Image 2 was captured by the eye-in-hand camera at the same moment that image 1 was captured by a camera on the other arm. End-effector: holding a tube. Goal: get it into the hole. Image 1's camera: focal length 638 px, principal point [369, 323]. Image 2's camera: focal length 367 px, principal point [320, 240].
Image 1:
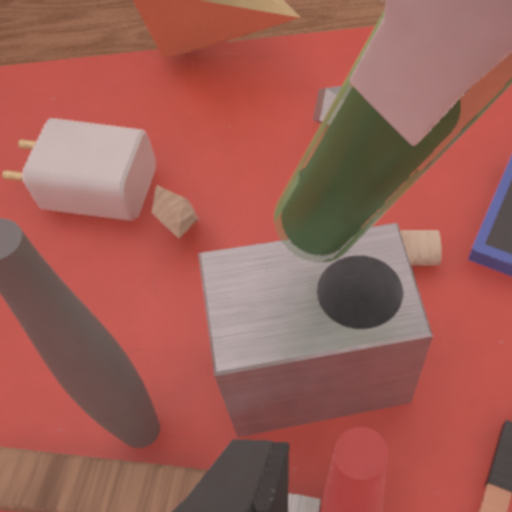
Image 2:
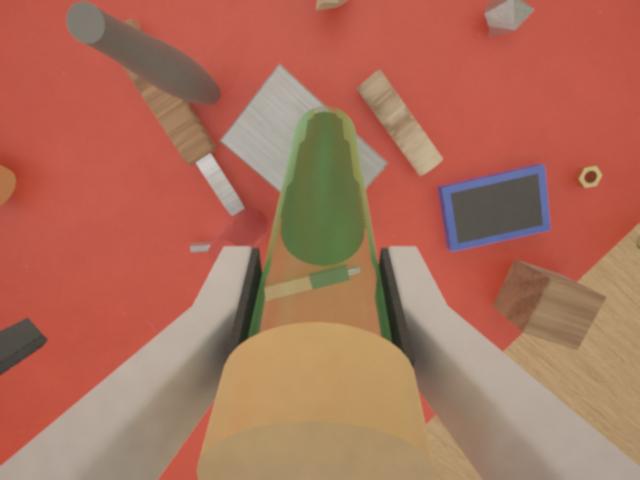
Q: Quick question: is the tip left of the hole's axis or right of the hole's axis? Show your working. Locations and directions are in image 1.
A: Tip at [315, 223], hole at [360, 291]
Gap along the axis ≈ 22.3 mm
Pushed straight in, it lands at [316, 263]
Its miss has a component of 44.9 px left
Scale that way ≈ 2.95 px/mm
Offset = 44.9 / 2.95 = 15.2 mm
So: left
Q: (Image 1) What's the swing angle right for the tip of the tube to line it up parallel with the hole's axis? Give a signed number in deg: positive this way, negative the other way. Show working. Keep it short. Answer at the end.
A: Tip at [315, 223]
50 mm back along its center line: [372, 147]
If it were straight, that would be at [312, 96]
The difference has a component of 61.4 px right
At about 4.14 px/mm, that's 61.4 / 4.14 = 14.8 mm
Its tail end leans asin(14.8 / 50) = 17° that way, so its tip points left
So: +17
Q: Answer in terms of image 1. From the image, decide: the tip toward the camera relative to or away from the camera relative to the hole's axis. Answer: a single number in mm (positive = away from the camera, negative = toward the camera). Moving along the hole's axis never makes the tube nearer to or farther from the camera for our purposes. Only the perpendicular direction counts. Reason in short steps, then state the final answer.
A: Tip at [315, 223], hole at [360, 291]
Gap along the axis ≈ 22.3 mm
Pushed straight in, it lands at [316, 263]
Its miss has a component of 26.4 px away from the camera
Scale that way ≈ 2.49 px/mm
Offset = 26.4 / 2.49 = 10.6 mm
So: +10.6
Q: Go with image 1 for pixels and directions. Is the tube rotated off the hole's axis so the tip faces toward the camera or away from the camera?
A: away
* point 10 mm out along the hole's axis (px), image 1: [361, 275]
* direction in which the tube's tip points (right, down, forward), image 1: [-0.35, 0.22, 0.91]
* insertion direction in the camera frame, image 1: [-0.06, 0.48, 0.88]
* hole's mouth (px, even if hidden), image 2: [324, 177]
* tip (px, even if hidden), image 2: [324, 136]
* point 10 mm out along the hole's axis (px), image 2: [325, 178]
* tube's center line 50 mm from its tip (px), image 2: [323, 191]
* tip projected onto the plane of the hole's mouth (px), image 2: [324, 139]
